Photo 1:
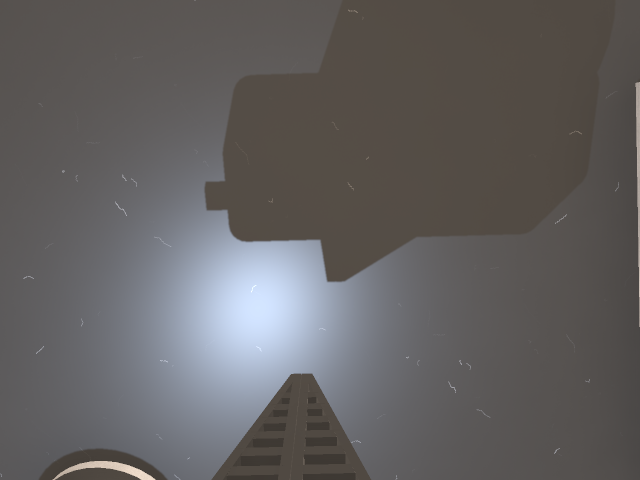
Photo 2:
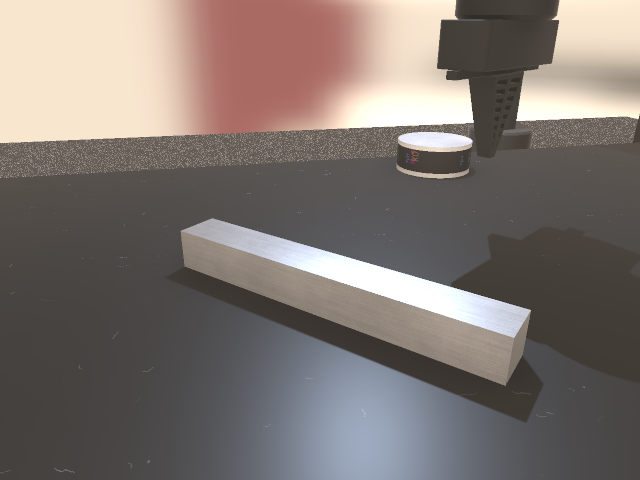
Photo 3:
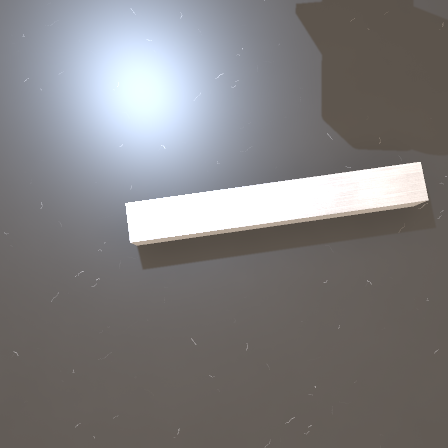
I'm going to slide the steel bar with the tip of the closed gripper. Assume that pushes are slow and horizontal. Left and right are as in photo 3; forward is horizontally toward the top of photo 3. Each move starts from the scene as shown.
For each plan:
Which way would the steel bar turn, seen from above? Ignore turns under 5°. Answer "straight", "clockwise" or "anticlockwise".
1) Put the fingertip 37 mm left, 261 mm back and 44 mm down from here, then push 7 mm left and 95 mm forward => clockwise
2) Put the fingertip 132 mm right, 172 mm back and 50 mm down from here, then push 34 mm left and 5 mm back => straight
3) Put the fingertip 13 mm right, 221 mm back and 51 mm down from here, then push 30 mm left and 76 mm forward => anticlockwise
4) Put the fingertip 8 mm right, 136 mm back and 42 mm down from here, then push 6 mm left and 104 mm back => clockwise
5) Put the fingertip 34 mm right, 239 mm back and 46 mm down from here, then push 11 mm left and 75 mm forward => anticlockwise
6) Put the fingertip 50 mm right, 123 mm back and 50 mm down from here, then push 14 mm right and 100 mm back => clockwise
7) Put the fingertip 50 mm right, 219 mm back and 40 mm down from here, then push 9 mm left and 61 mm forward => anticlockwise
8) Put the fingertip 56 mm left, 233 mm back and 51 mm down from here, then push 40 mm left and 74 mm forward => clockwise
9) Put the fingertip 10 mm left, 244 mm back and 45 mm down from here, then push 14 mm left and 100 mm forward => clockwise
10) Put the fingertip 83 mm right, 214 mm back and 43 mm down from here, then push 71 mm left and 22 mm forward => anticlockwise
